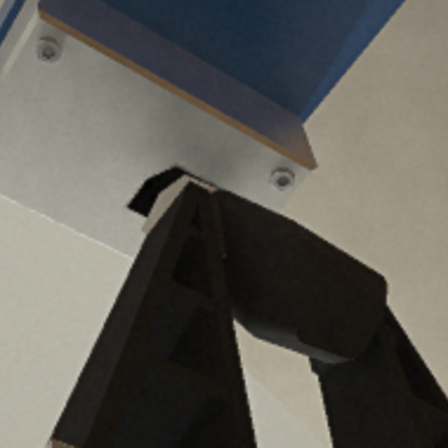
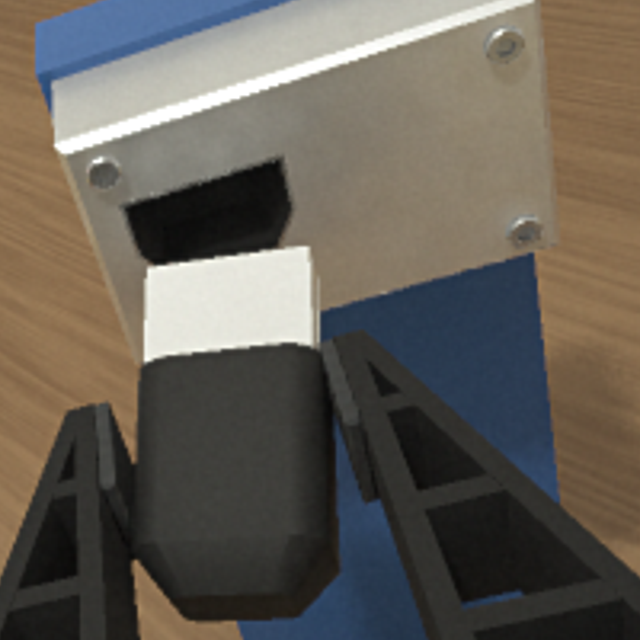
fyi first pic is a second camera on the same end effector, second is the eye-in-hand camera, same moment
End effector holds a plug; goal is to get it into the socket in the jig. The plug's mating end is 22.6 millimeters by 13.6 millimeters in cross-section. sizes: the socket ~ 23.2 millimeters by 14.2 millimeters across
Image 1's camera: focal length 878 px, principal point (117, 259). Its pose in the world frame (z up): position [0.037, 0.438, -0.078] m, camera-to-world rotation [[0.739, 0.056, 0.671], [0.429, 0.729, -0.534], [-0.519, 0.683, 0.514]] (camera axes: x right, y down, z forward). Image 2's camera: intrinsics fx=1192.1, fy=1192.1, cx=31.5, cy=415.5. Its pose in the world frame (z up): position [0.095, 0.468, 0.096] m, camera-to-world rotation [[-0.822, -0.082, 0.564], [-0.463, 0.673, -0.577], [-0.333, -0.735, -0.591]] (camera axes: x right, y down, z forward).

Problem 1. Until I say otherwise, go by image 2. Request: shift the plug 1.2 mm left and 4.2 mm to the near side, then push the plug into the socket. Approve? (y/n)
No. Swing the plug's tail end 12° right and 23° to the near side, pivoting on its tip. Then make that move, and push it straight in.
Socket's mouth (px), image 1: (189, 206)
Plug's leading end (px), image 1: (199, 217)
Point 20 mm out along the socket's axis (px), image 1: (196, 263)
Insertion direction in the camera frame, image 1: [-0.01, -0.61, 0.80]
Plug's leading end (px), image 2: (236, 281)
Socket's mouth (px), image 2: (212, 223)
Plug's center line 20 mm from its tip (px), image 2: (236, 406)
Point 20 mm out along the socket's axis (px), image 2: (230, 298)
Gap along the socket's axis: 10.2 mm
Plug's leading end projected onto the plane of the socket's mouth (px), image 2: (226, 245)
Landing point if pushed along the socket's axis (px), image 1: (195, 190)
